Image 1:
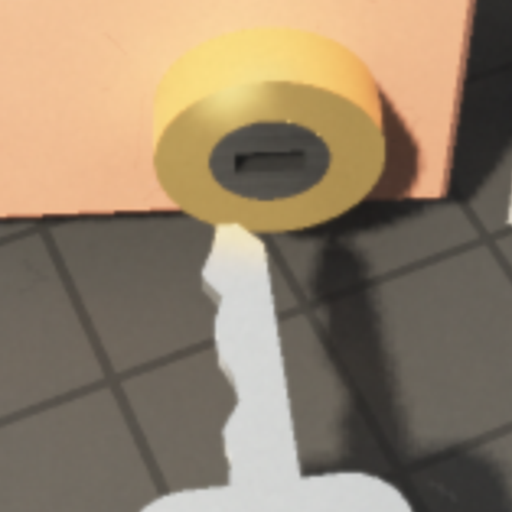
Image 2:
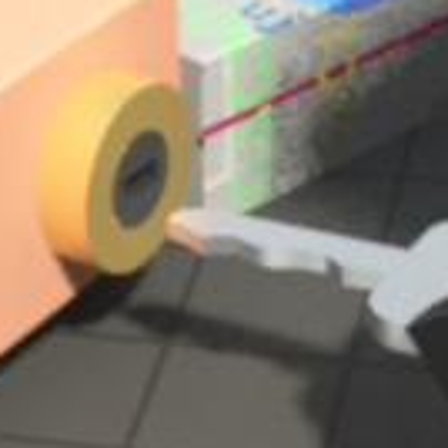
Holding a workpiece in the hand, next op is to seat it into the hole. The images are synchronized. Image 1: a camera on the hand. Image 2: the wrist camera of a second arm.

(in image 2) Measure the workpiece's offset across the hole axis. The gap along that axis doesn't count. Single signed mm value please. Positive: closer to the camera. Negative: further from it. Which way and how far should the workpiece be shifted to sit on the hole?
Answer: -3
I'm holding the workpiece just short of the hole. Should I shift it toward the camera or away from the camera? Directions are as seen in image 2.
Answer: I should shift it away from the camera.
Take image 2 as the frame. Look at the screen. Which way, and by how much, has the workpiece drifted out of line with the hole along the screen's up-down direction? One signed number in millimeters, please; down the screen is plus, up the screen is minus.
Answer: +4 mm
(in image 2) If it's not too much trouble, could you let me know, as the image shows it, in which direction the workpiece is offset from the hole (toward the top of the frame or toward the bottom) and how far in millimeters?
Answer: Toward the bottom of the frame, 4 mm
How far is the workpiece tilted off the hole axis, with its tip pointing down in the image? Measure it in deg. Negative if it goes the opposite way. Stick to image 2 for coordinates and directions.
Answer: 5
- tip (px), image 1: (227,232)
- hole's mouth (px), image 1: (269,161)
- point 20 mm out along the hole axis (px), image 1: (280,321)
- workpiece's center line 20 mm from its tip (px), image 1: (250,394)
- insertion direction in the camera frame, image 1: [-0.06, -0.83, 0.55]
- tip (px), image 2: (172,224)
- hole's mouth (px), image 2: (140,179)
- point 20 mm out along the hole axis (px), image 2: (277,222)
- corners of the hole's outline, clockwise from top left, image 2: (123,180), (156,155), (157,178), (124,203)
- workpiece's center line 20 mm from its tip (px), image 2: (318,256)
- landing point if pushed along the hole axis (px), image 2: (119,207)
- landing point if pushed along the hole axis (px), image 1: (225,174)
